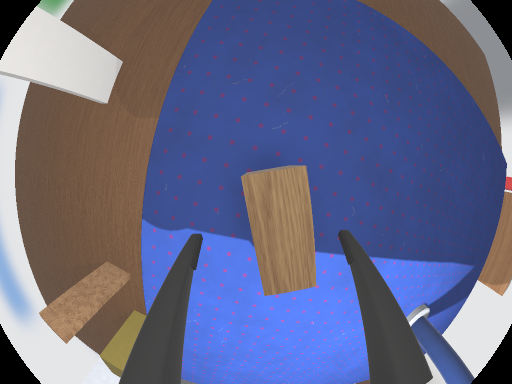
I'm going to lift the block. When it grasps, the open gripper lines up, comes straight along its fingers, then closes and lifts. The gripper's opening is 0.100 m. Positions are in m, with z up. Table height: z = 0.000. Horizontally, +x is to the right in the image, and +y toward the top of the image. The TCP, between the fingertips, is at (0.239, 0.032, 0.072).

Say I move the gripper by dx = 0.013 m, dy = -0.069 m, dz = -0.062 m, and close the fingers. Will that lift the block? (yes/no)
no

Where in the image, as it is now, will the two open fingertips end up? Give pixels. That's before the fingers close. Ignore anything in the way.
(234, 270) and (318, 266)

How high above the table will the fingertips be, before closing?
0.010 m

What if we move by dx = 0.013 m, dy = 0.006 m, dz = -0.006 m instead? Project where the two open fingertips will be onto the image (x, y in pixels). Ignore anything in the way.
(220, 225) and (350, 221)

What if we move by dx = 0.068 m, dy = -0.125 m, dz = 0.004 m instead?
(285, 343) and (369, 326)

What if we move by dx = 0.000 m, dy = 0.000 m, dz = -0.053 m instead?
(217, 215) and (316, 213)

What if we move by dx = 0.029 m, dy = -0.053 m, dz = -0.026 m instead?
(246, 276) and (345, 269)

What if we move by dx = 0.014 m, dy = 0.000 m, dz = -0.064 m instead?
(232, 213) and (325, 210)

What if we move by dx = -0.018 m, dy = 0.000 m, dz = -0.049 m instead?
(199, 216) and (300, 215)

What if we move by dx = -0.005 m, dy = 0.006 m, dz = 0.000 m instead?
(194, 227) and (333, 224)

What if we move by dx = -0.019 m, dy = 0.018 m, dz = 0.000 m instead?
(175, 210) and (317, 209)
